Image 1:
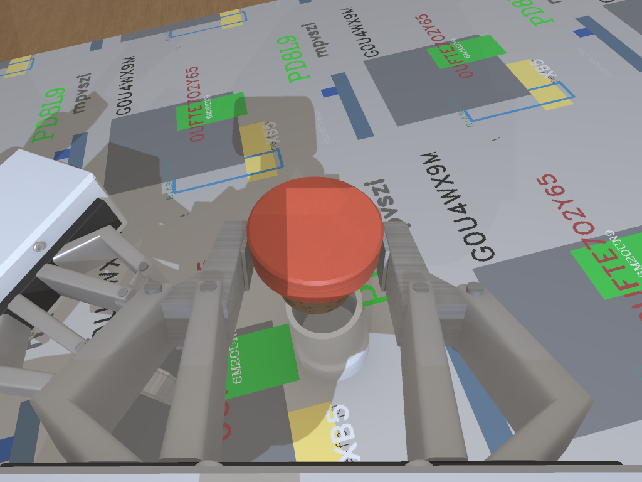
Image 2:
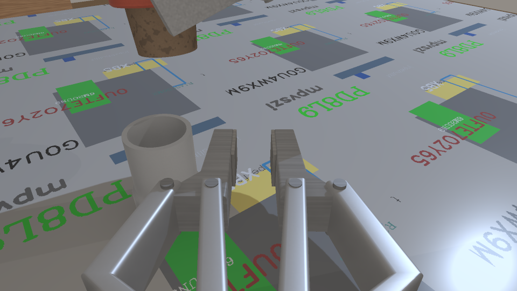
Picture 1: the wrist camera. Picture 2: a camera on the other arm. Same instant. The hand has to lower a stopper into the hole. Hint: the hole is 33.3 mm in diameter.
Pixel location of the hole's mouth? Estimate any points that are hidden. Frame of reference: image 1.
[323, 302]

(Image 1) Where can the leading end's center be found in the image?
[315, 280]

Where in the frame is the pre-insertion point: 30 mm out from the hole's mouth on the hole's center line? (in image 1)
[316, 271]

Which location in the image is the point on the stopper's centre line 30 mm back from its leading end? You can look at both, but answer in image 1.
[315, 235]

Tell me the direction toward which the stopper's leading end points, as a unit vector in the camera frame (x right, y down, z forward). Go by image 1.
[-0.01, 0.59, 0.81]

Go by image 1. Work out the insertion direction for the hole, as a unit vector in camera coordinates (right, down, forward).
[0.11, 0.58, 0.81]

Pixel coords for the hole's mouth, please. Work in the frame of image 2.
[157, 130]

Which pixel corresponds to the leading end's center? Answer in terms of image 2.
[168, 50]

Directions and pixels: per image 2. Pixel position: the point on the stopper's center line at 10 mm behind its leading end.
[164, 29]

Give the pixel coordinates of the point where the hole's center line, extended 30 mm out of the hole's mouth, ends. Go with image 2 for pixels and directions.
[147, 82]

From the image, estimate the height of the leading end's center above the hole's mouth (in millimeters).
45.1 mm

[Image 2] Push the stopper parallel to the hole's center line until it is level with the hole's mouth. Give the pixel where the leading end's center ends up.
[179, 124]

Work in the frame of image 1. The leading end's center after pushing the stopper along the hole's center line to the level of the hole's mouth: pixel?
[326, 326]

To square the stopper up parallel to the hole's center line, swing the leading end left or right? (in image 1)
Right

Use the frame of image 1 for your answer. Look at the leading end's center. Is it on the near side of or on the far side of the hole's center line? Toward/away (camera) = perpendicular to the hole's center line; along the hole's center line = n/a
Near side

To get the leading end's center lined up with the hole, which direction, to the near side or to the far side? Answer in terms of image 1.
Far side

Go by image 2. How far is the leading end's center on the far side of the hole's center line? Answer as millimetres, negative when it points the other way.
2.9

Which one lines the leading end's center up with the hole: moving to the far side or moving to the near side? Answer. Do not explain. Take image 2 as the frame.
Near side
